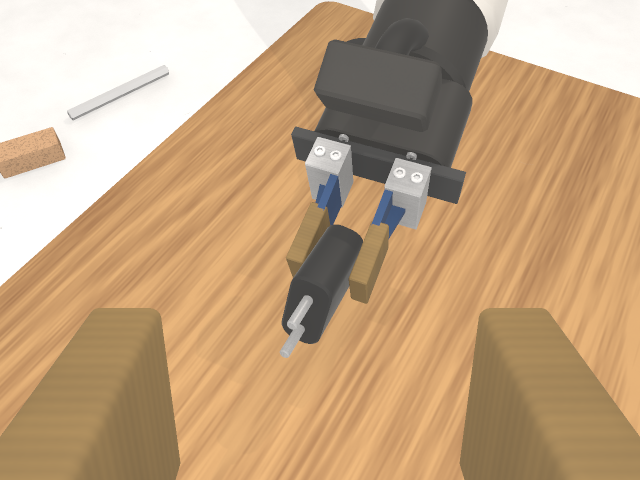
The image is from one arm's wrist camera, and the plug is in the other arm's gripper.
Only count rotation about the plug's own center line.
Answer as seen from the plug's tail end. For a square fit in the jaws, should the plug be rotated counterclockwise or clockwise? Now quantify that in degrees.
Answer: 8 degrees clockwise
